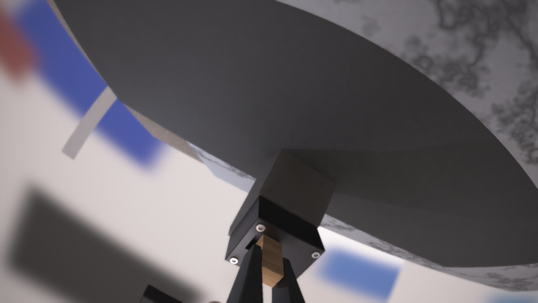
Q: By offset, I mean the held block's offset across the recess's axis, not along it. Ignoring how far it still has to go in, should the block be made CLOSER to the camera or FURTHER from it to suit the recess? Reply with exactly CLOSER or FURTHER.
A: FURTHER
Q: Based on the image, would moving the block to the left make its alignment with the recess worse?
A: No
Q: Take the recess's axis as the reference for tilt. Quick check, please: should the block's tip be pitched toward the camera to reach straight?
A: Yes
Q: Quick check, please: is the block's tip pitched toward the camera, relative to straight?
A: No
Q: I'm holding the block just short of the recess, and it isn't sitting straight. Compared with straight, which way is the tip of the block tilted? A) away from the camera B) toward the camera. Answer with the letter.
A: A
